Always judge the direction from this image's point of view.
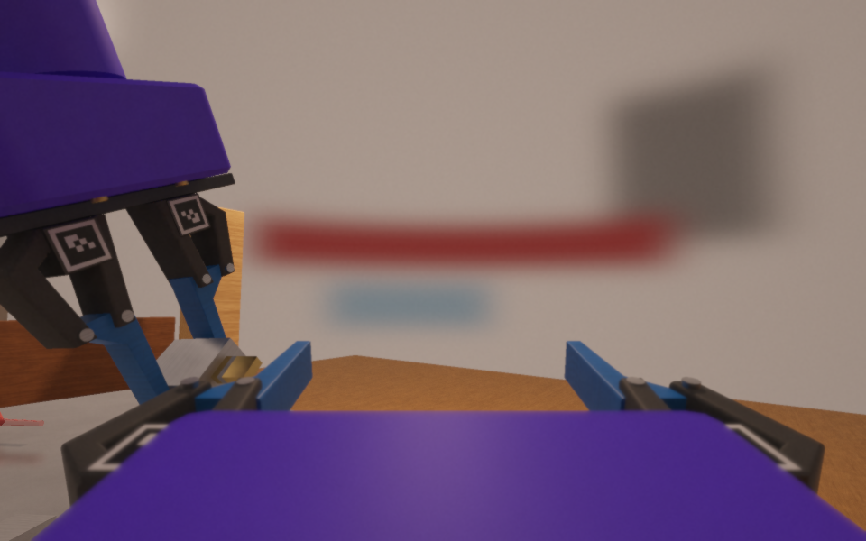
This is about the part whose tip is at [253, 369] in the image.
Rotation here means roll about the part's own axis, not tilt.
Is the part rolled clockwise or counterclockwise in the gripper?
Counterclockwise
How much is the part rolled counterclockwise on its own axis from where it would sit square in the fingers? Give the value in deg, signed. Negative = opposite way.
19.4
